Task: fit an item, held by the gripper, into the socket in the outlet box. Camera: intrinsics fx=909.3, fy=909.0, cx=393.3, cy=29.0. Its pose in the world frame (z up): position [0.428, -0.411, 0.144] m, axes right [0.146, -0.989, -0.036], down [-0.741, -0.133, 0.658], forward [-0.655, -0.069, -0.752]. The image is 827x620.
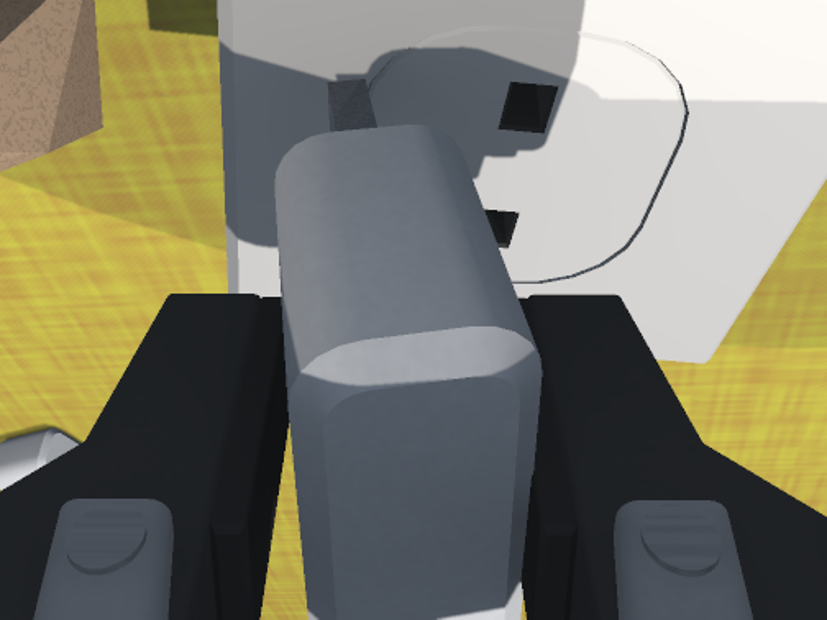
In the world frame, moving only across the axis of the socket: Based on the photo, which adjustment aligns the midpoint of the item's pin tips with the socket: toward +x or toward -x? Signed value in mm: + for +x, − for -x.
+0.2
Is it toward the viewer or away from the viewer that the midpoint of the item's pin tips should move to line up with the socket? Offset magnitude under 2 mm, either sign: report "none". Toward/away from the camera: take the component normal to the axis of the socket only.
away
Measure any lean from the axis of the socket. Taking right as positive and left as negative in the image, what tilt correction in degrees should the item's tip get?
11°
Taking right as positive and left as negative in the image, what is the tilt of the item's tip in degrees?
-11°
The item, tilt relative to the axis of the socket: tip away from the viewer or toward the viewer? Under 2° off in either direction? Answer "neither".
away
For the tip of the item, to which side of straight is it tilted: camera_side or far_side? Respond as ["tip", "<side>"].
["tip", "far_side"]
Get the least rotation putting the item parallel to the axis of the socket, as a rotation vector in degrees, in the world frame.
[-9, -15, 0]
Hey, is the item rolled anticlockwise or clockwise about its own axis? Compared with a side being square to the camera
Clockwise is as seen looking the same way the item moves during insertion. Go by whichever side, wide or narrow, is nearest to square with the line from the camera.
clockwise
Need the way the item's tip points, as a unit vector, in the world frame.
[-0.26, 0.15, -0.95]
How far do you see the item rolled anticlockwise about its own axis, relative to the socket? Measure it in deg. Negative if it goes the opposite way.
+6
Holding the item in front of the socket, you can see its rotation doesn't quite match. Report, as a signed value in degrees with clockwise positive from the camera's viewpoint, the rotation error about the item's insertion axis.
-6 degrees
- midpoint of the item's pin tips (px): [350, 186]
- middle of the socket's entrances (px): [509, 172]
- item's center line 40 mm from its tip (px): [410, 514]
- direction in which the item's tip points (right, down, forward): [-0.15, -0.45, 0.88]
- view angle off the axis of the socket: 50°
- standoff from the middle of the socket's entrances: 4.8 mm
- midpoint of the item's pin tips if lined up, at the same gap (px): [511, 205]
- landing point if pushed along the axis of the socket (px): [353, 154]
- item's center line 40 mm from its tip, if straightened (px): [314, 583]
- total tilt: 18°
